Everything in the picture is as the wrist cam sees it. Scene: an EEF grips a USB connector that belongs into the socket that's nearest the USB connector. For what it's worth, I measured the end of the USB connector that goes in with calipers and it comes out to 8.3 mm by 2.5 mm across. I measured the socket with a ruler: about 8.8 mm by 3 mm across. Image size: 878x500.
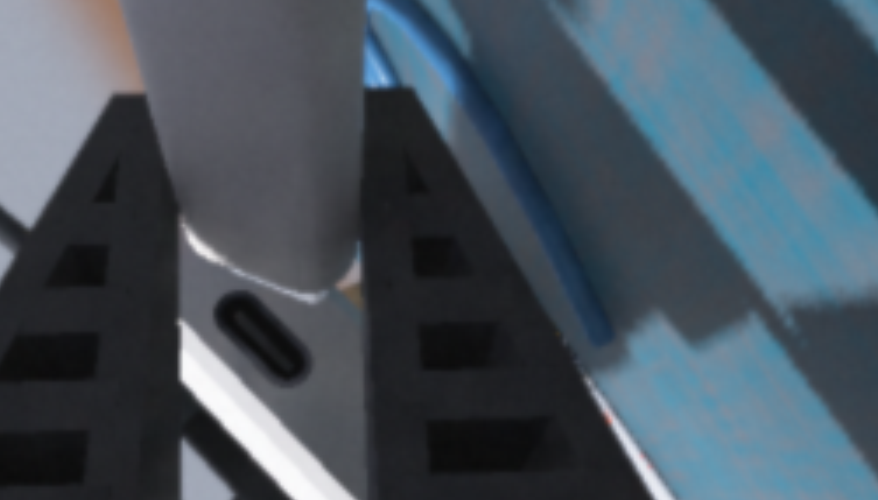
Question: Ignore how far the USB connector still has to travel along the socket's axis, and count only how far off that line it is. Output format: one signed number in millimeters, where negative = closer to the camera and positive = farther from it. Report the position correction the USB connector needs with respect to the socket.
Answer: -1
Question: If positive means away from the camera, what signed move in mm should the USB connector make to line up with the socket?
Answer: -1 mm
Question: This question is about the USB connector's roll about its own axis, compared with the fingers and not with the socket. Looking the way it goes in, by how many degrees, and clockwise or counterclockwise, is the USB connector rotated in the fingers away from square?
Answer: It's rotated 25.1° clockwise away from square.
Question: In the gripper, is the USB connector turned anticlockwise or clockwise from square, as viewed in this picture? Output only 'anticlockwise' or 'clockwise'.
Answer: clockwise
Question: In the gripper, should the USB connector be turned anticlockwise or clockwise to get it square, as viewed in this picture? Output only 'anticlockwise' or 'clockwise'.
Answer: anticlockwise
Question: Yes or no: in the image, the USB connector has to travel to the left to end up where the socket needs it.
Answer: Yes
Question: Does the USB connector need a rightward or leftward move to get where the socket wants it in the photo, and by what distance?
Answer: Leftward, 2 mm
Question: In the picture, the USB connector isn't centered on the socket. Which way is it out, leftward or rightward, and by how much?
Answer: Rightward, 2 mm
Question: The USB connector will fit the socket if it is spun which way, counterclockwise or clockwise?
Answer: clockwise
